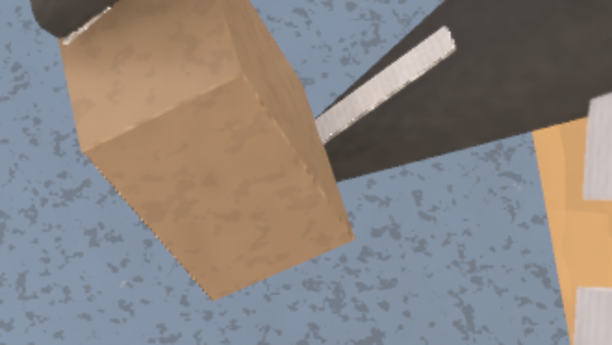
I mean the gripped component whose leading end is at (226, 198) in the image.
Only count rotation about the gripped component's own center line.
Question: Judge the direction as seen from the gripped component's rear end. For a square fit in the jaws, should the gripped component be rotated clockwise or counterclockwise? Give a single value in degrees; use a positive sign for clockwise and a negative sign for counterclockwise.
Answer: 16
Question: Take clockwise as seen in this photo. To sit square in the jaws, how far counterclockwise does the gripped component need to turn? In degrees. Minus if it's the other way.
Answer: 16
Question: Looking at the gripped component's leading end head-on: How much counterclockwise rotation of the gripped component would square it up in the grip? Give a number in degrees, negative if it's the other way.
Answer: 16
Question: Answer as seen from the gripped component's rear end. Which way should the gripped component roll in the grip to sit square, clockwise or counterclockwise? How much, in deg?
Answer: Clockwise, 16 degrees
